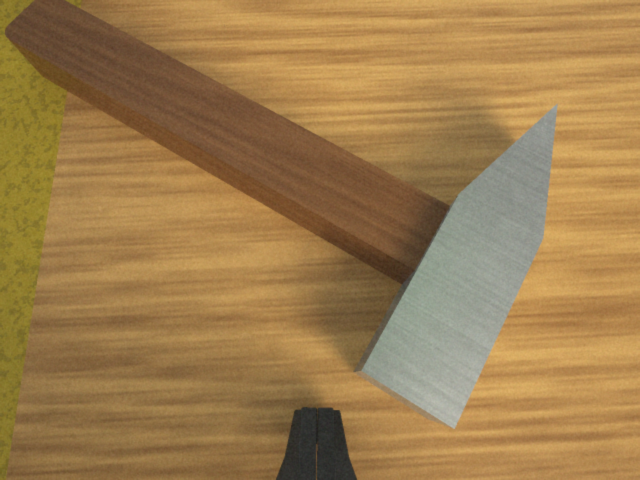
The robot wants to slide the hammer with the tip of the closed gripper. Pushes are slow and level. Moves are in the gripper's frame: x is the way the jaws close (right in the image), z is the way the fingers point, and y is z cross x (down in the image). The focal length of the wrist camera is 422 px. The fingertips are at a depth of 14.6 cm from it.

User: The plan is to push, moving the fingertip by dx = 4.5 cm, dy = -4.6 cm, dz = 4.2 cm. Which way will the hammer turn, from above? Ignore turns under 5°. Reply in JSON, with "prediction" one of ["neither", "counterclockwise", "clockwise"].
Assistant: {"prediction": "neither"}
